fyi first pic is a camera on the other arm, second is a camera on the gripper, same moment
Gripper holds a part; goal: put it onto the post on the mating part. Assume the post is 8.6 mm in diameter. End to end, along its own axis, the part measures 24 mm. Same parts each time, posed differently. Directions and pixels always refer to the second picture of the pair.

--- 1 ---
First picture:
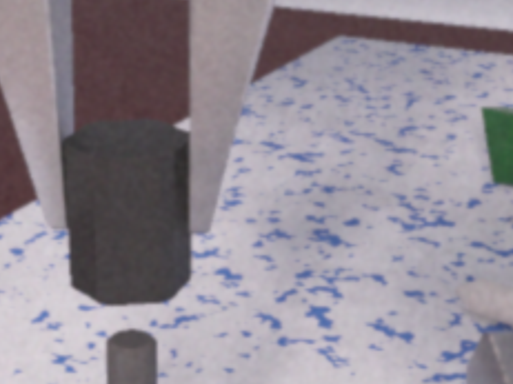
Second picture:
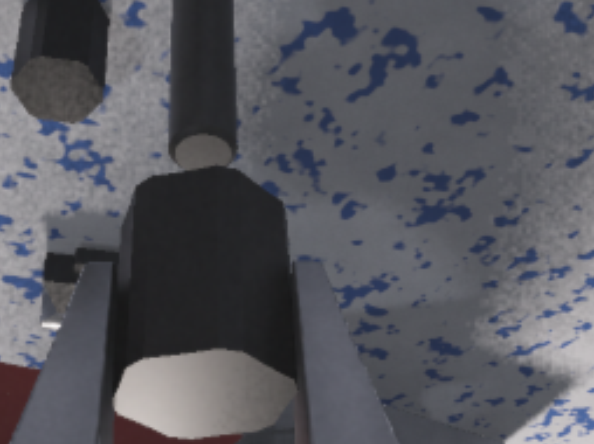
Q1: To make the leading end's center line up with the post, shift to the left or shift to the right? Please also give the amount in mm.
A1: 0.0 mm
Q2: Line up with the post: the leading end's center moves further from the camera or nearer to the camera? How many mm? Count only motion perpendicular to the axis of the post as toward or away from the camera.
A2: 0.0 mm
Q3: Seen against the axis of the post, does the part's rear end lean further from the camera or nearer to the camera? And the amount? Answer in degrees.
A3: 0 deg
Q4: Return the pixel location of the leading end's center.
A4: [203, 219]
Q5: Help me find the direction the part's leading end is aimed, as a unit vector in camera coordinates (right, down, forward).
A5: [-0.02, -0.83, 0.56]
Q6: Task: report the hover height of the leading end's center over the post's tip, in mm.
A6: 10.2 mm

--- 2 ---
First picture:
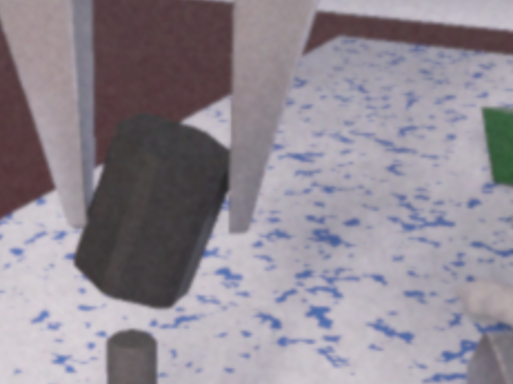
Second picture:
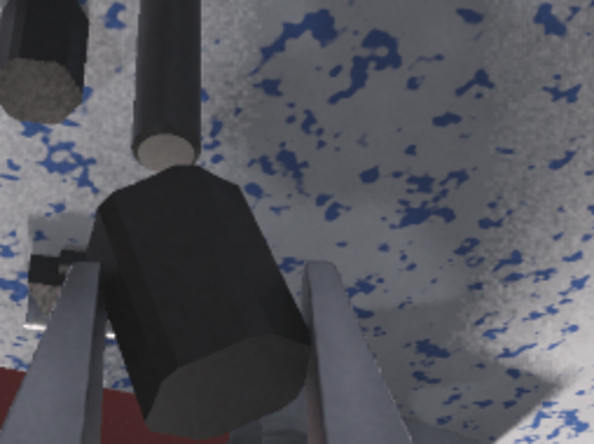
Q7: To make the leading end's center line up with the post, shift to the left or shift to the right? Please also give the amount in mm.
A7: 0.0 mm
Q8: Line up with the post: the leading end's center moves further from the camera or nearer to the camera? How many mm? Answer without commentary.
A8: further, 0.1 mm
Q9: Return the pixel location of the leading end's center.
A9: [164, 222]
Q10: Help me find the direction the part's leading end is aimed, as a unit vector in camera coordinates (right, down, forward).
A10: [-0.34, -0.78, 0.52]
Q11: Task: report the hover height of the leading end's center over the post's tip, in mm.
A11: 10.9 mm
